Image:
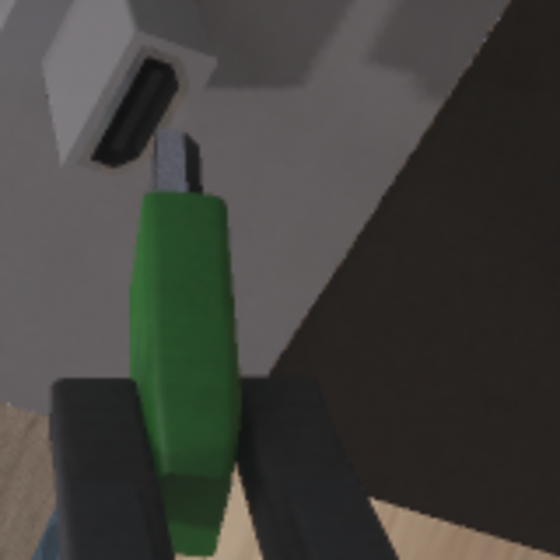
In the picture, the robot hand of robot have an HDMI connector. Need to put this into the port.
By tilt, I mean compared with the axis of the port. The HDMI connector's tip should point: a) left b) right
a

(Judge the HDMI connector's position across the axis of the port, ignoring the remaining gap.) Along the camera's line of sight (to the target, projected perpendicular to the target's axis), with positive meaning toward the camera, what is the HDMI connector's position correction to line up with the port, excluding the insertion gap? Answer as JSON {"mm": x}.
{"mm": 1}

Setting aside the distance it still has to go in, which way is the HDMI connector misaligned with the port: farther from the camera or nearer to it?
Farther

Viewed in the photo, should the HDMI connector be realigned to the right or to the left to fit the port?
Left

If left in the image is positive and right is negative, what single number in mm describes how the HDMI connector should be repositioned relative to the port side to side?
+2 mm

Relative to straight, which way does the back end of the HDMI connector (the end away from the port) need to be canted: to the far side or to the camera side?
Camera side

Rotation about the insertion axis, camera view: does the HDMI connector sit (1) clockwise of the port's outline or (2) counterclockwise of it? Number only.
2
